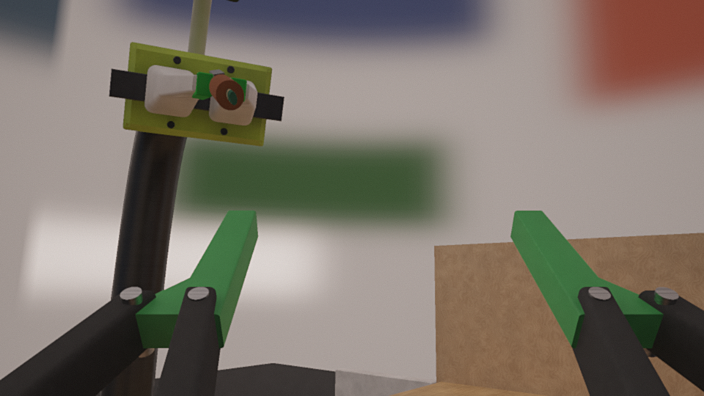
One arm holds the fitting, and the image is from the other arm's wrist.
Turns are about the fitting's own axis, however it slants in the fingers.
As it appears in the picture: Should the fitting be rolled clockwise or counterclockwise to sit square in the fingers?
clockwise
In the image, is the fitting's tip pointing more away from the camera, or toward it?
toward
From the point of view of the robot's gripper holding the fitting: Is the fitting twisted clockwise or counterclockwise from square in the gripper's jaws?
clockwise
